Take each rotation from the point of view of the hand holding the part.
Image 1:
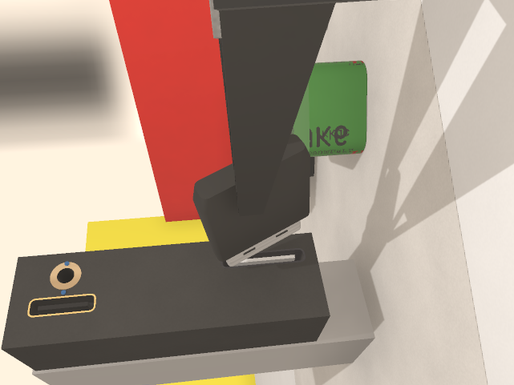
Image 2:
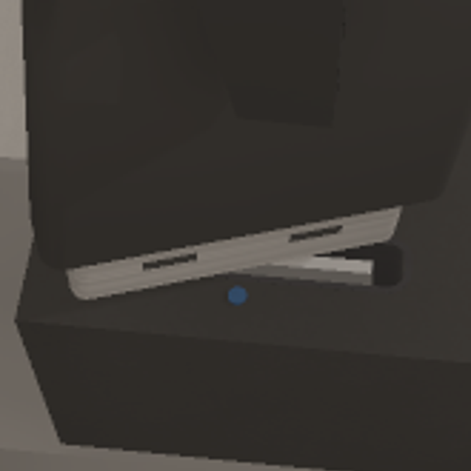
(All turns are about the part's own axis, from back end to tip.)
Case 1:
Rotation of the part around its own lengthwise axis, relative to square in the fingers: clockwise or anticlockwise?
anticlockwise

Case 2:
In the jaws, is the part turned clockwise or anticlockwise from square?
anticlockwise
